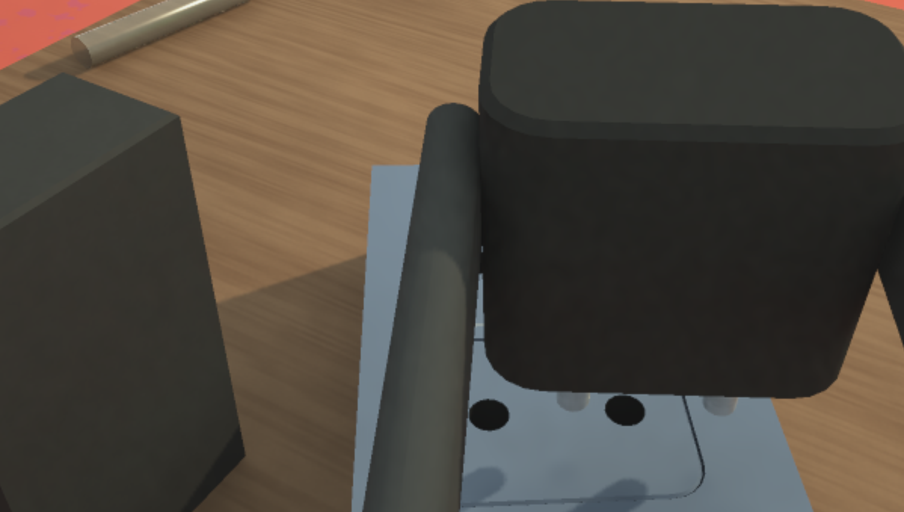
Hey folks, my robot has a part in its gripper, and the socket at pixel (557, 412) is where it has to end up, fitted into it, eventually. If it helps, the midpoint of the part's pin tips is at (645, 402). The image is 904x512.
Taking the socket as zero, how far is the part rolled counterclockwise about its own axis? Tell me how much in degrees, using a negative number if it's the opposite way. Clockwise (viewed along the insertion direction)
-6
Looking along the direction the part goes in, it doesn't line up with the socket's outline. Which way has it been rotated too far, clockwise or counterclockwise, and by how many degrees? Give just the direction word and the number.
clockwise 6
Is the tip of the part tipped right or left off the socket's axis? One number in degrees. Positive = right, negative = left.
1
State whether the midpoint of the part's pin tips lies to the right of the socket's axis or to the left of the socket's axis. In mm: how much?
right, 11.5 mm
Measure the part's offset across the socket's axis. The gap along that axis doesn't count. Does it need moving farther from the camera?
Yes.
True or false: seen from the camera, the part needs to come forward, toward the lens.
False
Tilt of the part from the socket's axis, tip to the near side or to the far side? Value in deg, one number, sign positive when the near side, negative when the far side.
-5
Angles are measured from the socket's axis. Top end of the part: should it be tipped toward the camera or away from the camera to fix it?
away
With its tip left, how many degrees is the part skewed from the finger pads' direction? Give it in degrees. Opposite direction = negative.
0
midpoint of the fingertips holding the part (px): (677, 165)
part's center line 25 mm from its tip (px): (666, 267)
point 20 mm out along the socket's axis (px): (568, 306)
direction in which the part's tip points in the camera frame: [-0.01, 0.74, 0.67]
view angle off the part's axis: 38°
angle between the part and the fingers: 90°
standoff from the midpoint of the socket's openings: 7.6 mm
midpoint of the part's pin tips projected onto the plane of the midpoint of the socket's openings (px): (638, 440)
